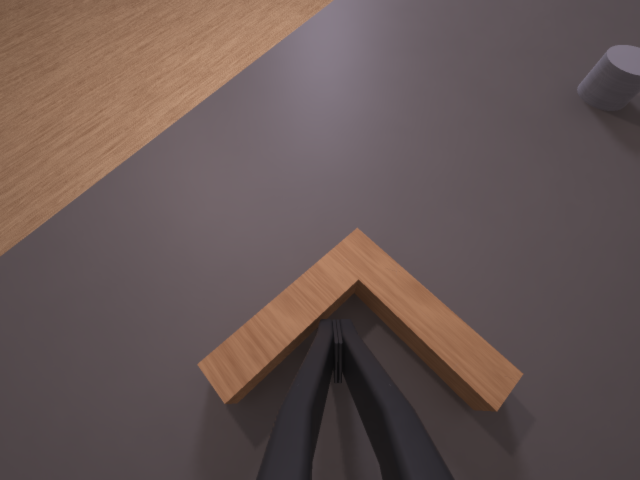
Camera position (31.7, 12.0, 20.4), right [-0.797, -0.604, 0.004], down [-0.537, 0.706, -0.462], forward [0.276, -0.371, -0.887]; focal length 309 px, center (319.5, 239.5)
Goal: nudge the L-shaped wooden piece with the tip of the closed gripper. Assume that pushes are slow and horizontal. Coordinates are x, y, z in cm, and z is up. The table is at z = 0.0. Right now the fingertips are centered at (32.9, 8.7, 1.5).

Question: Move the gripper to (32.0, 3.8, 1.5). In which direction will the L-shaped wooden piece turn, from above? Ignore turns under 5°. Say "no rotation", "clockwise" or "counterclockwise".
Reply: no rotation
